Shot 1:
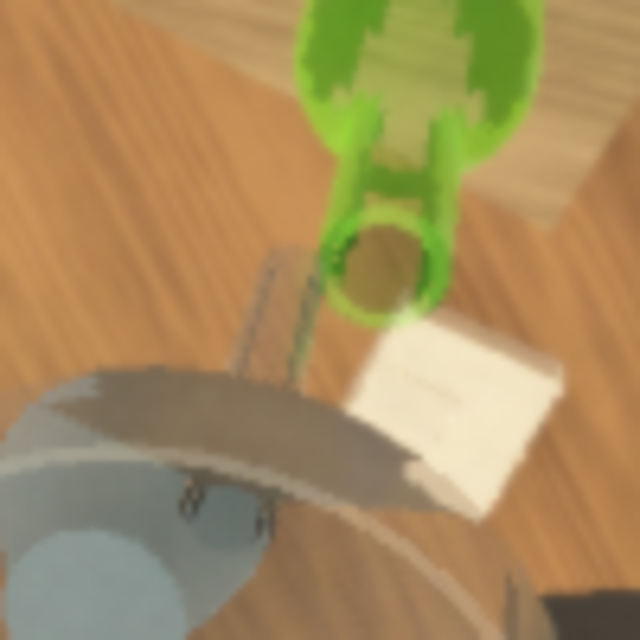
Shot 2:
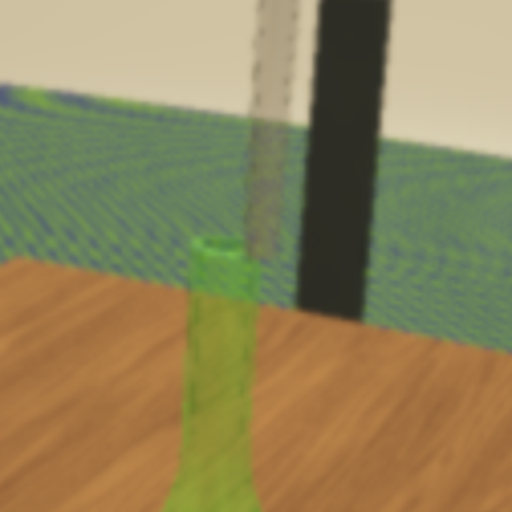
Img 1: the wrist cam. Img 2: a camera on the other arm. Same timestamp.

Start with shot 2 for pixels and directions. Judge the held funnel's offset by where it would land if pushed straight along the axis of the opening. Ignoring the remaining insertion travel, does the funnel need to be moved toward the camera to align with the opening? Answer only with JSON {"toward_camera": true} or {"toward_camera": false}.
{"toward_camera": false}
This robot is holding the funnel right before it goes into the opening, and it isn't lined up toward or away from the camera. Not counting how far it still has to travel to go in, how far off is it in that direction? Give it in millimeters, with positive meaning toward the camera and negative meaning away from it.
+5 mm
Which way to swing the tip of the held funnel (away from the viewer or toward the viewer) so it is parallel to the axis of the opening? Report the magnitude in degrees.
0°
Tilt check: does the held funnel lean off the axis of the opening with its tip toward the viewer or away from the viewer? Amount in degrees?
0°
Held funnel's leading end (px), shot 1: [292, 274]
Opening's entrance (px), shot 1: [382, 270]
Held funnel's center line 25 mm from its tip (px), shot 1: [258, 399]
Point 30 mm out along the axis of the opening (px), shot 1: [358, 424]
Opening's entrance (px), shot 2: [226, 244]
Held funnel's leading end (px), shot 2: [259, 254]
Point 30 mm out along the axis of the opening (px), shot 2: [239, 41]
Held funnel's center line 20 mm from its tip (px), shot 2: [269, 118]
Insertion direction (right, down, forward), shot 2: [-0.09, 0.93, 0.36]
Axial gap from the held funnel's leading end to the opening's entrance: 0 mm
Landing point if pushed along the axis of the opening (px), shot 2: [259, 255]
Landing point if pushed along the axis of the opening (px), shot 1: [292, 273]
